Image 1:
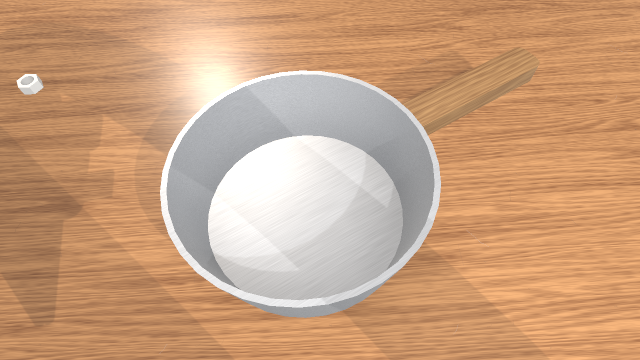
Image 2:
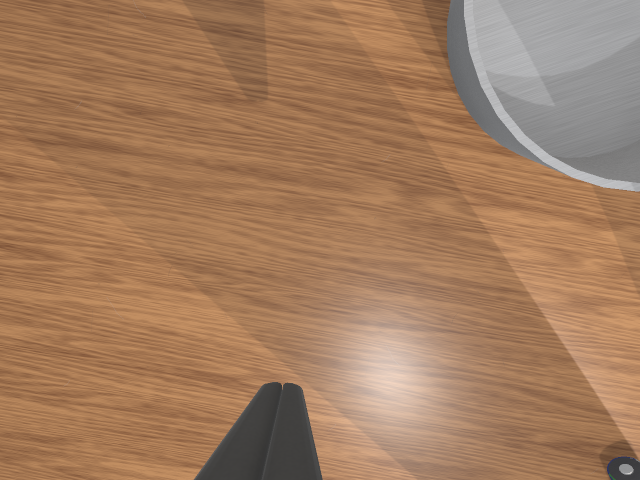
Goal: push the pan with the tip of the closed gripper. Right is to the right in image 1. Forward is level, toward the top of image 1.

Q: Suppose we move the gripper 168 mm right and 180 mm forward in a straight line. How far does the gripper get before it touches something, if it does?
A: All the way
